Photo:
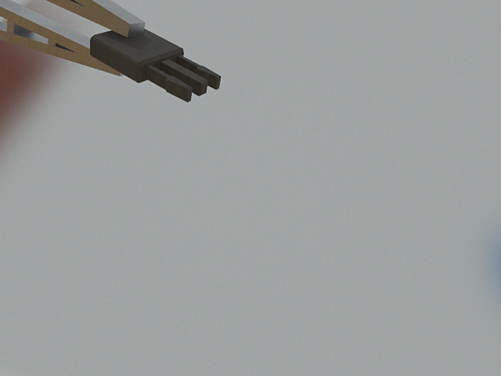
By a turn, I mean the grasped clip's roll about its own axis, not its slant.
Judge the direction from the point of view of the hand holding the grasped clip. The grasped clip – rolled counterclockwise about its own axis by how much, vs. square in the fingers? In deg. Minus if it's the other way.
-10

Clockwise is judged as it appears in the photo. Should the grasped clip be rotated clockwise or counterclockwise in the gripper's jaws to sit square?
Clockwise

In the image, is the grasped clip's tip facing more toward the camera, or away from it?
Toward

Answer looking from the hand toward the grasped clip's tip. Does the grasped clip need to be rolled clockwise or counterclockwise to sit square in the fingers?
Counterclockwise

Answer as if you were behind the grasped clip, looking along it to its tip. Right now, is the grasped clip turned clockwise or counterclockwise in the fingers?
Clockwise
